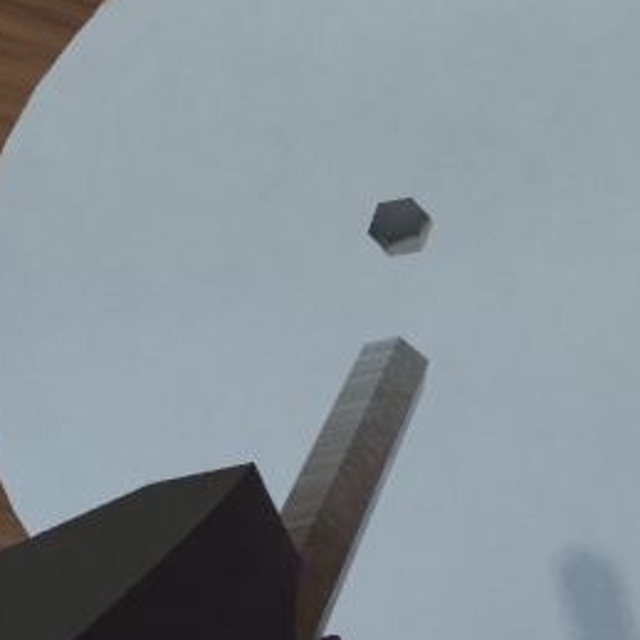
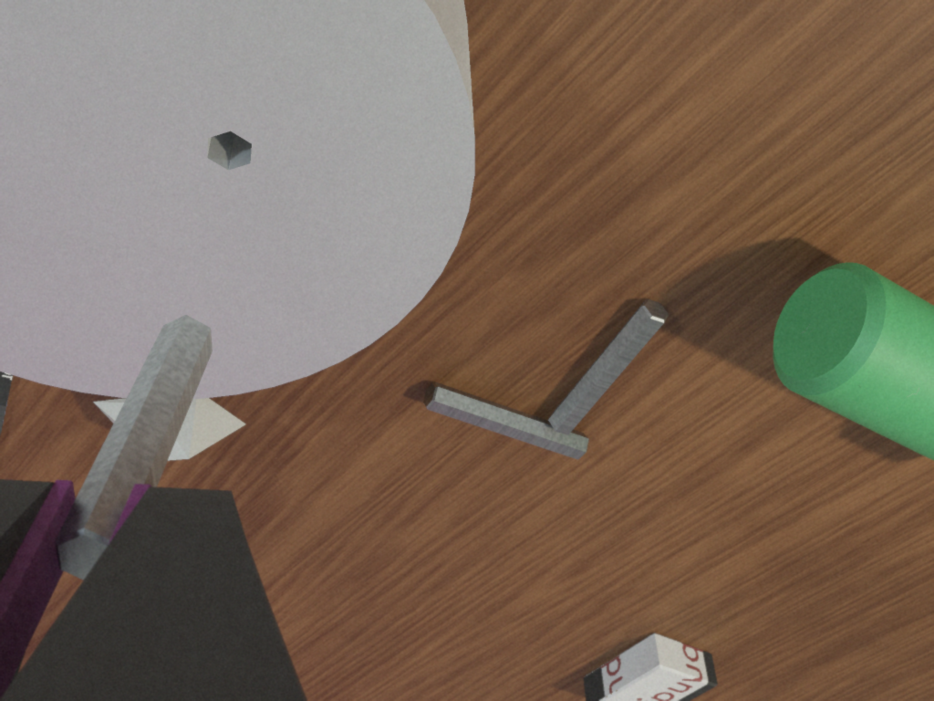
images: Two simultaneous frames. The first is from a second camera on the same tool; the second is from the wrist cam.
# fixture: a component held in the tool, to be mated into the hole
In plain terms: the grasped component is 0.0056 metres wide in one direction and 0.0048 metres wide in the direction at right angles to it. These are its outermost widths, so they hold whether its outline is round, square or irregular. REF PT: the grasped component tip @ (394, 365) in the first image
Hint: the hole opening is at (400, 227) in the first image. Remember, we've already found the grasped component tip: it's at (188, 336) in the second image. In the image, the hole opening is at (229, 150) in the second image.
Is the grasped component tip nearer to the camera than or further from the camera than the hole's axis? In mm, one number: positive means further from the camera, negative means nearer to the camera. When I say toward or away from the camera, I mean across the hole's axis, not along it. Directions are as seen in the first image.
+0.9
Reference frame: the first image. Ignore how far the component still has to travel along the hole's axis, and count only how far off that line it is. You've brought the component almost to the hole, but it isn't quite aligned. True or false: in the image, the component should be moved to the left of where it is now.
False
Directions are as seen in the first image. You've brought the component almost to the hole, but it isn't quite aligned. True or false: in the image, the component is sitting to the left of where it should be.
True
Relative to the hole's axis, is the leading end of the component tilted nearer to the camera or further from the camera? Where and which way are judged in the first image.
Nearer
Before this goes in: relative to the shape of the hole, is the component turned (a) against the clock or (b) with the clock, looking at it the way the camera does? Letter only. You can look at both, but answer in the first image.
a
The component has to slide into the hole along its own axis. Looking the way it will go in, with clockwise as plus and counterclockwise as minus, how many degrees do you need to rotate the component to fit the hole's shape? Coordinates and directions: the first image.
+8°
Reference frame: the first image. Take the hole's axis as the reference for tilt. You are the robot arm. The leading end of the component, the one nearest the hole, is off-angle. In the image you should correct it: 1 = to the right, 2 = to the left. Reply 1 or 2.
2
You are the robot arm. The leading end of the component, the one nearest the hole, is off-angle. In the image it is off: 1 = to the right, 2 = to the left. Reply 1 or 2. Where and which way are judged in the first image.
1
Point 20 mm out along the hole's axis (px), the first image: (412, 293)
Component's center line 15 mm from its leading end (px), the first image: (344, 475)
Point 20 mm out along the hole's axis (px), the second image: (210, 260)
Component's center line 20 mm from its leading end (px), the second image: (137, 448)
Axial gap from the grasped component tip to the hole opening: 34.0 mm
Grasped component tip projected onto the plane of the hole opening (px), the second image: (224, 135)
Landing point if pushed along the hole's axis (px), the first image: (378, 238)
